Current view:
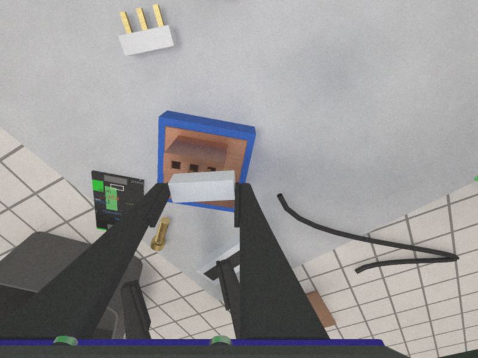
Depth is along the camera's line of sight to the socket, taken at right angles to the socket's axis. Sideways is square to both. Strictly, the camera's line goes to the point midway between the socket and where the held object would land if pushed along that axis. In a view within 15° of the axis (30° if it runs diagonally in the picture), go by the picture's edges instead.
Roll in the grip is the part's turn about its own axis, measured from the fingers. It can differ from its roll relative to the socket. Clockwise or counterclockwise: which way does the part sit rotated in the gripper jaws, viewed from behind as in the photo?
Counterclockwise

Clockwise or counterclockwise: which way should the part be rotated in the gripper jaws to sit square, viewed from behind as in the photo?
Clockwise

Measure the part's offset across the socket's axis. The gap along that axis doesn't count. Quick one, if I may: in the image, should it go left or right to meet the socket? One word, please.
left

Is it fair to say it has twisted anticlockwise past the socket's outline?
Yes
